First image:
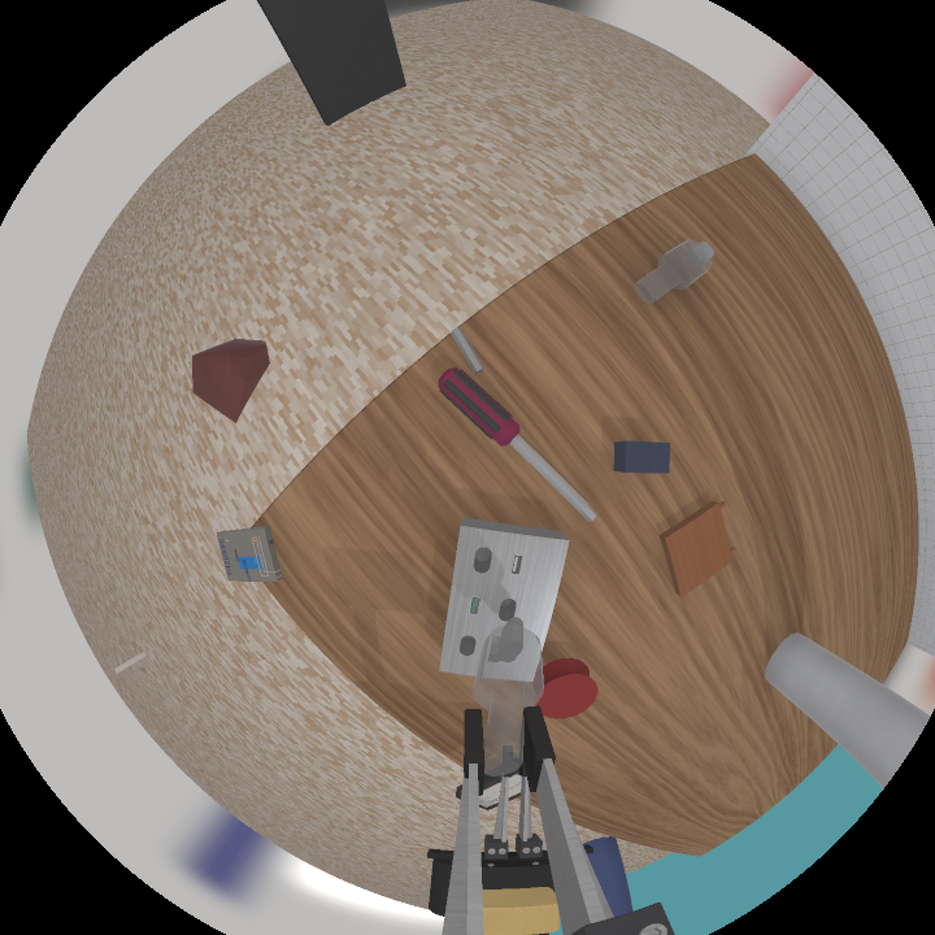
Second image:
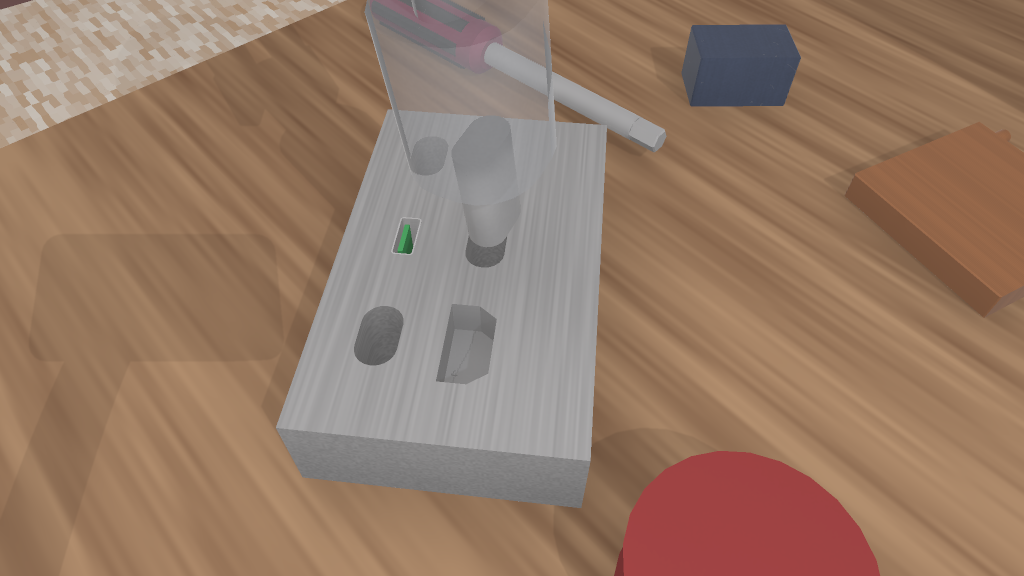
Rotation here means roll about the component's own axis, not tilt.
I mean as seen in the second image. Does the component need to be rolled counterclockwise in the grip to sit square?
yes
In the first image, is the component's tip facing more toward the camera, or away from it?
away
